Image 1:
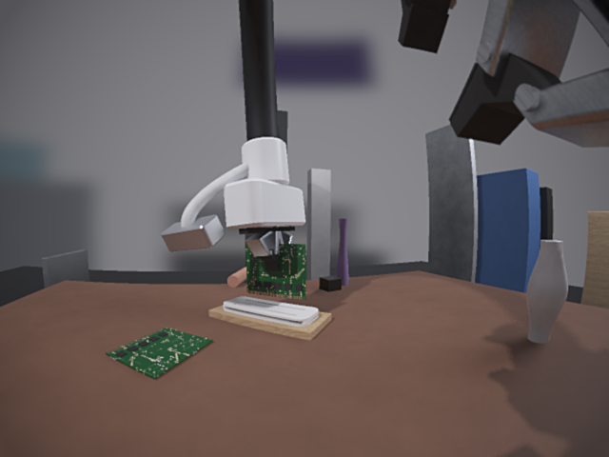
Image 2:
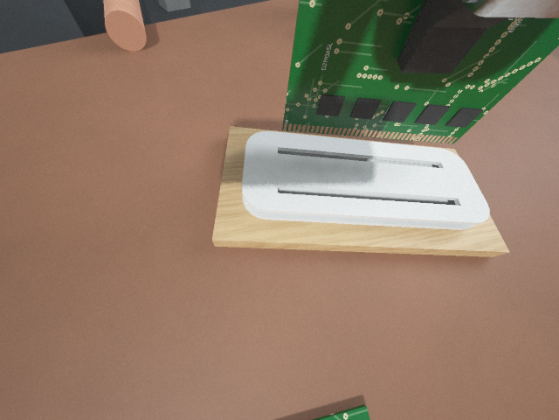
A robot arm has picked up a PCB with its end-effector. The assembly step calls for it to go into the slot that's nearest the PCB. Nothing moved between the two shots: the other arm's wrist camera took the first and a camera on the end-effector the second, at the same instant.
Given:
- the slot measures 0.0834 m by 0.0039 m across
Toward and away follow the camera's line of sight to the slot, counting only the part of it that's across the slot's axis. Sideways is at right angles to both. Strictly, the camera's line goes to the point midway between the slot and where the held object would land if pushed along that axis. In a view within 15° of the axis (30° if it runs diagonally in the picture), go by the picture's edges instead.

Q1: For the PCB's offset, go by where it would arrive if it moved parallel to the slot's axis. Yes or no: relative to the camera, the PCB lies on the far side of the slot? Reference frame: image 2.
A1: Yes
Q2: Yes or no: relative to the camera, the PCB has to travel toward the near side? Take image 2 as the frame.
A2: Yes
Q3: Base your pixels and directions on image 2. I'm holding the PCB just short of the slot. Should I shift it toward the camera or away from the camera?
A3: I should shift it toward the camera.
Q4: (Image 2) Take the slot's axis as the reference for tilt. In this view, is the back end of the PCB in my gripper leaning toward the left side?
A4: Yes
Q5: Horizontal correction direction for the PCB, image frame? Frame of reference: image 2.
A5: right
